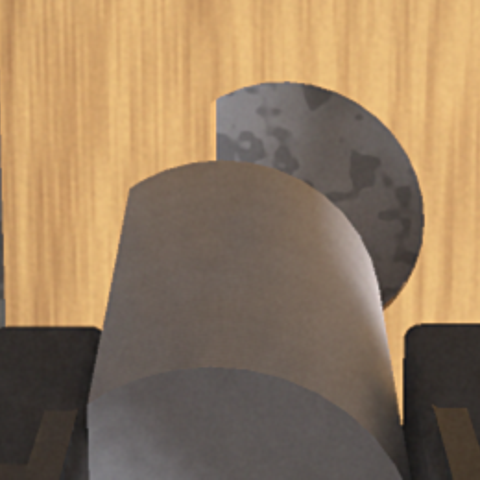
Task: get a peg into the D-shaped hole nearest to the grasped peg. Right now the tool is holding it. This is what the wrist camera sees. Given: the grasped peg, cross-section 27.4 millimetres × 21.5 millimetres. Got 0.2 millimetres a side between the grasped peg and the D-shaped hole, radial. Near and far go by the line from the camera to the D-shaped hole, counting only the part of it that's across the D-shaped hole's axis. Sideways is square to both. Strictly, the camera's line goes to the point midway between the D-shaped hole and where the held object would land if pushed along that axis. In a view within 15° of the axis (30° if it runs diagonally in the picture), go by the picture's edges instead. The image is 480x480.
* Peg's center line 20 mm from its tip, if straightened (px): [169, 402]
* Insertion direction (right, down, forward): [0.17, -0.19, 0.97]
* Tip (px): [221, 312]
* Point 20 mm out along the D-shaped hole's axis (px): [251, 279]
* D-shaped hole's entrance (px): [288, 214]
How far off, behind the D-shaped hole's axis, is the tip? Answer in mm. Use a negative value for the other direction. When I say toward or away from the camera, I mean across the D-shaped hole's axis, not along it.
-1.4
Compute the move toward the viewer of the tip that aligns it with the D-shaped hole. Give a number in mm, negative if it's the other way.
-1.4
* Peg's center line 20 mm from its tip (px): [218, 406]
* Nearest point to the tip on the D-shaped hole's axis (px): [223, 329]
